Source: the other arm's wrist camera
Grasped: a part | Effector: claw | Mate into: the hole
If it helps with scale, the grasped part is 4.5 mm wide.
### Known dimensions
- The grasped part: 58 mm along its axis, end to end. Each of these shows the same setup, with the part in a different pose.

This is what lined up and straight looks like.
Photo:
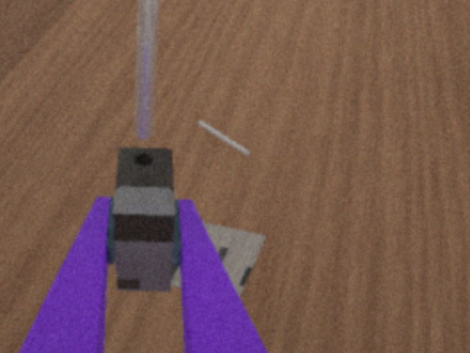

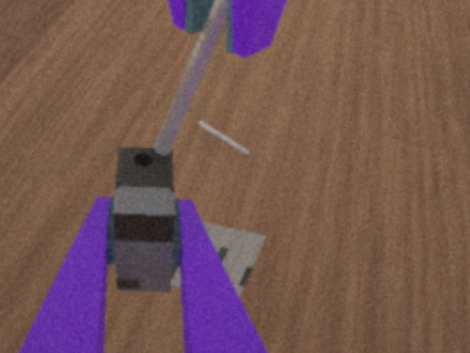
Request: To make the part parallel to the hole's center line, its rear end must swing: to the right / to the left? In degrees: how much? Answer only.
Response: Left, 12°
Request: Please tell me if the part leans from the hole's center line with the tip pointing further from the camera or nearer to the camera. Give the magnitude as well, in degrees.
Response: Further, 15°

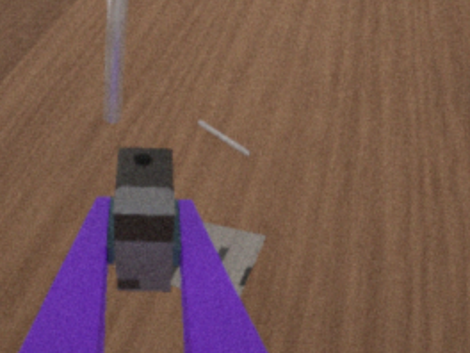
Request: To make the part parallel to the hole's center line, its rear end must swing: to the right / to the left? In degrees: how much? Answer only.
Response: Left, 2°
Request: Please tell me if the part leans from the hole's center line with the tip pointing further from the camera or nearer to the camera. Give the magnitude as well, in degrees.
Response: Nearer, 1°

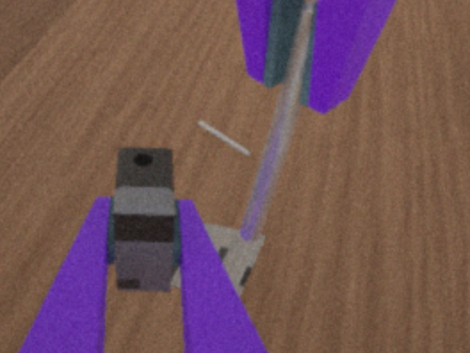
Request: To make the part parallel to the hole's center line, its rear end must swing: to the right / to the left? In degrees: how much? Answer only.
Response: Left, 4°
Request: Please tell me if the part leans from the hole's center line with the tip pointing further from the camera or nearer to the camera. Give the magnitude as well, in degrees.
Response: Further, 4°

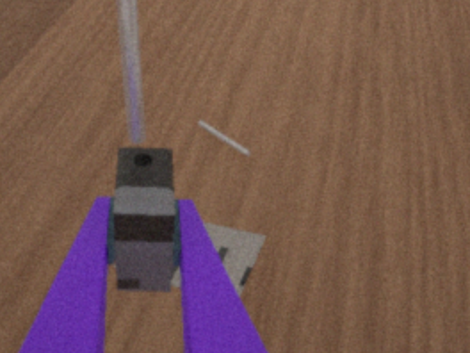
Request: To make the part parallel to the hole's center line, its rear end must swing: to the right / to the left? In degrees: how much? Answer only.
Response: Right, 5°
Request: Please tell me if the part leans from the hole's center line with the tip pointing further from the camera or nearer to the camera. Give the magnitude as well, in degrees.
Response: Nearer, 3°

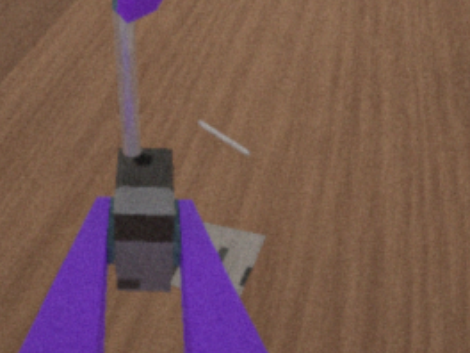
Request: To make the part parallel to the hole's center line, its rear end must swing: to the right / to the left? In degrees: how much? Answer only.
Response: Right, 3°
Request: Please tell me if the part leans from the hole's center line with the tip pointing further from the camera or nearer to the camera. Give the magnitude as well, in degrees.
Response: Further, 3°

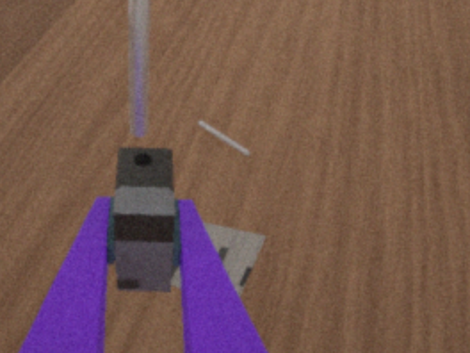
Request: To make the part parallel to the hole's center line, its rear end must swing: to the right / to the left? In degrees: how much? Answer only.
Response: Right, 1°
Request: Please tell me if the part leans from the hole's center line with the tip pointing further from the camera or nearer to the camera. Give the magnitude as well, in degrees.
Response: Further, 1°
